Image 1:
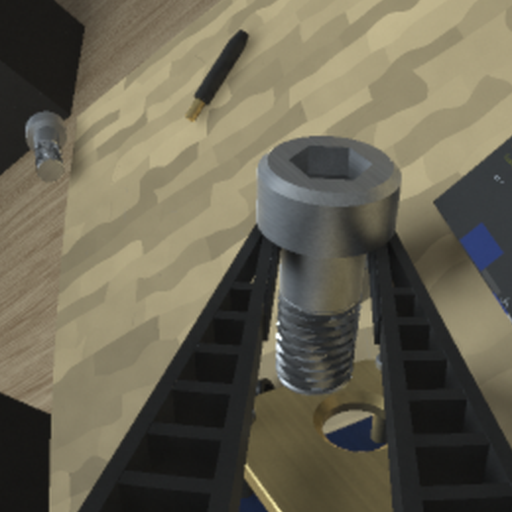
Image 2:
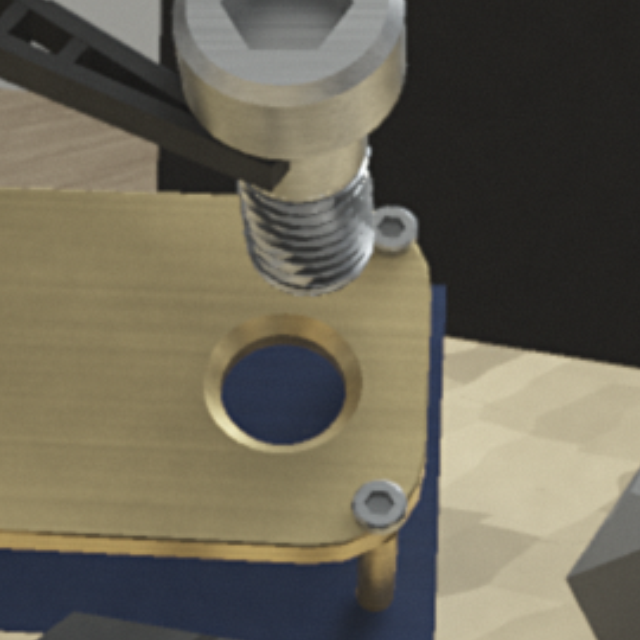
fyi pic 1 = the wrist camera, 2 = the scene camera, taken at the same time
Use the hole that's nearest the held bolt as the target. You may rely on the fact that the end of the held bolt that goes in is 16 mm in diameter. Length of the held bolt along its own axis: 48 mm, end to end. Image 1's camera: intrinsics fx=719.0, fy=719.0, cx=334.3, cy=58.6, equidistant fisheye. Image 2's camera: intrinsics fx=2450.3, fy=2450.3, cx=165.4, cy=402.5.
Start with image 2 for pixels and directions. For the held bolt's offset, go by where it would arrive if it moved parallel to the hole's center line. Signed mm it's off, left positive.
-3.7 mm
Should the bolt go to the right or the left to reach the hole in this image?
The left
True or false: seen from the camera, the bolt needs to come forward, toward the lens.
True
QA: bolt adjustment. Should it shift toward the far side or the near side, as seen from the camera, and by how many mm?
Near side, 10.2 mm
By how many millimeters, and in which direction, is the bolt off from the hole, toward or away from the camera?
10.2 mm away from the camera
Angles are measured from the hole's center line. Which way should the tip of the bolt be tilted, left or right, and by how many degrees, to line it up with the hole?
Left, 3 degrees
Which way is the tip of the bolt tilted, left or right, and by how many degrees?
Right, 3 degrees
